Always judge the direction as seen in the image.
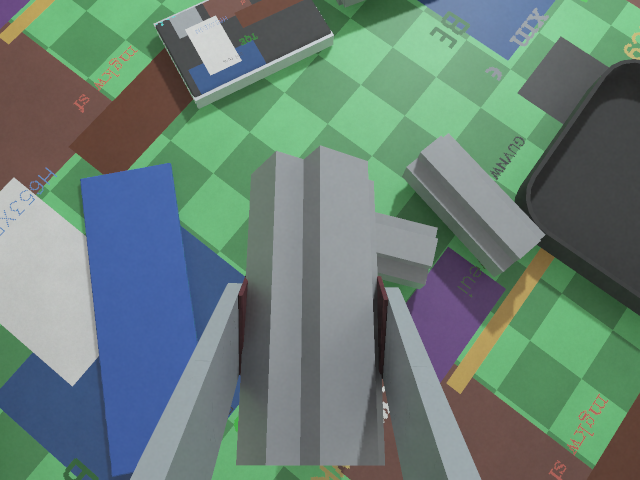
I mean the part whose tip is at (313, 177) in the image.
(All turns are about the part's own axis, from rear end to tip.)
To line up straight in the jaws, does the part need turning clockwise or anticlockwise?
Anticlockwise
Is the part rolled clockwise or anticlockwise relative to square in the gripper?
Clockwise
